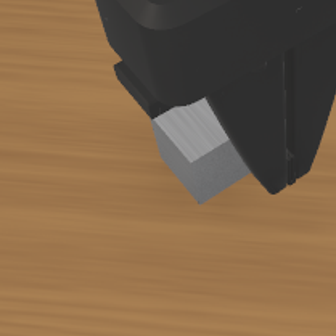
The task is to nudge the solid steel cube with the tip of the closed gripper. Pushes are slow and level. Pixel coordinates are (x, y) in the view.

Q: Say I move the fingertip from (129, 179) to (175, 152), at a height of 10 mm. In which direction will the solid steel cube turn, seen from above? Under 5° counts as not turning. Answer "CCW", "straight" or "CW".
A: CW
